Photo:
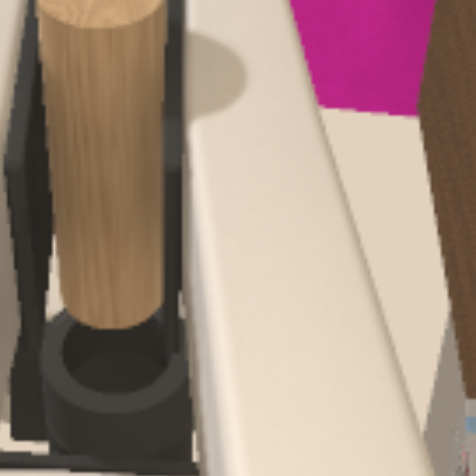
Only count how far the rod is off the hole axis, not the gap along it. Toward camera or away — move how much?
2 mm away from the camera.
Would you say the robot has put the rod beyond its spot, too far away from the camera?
No
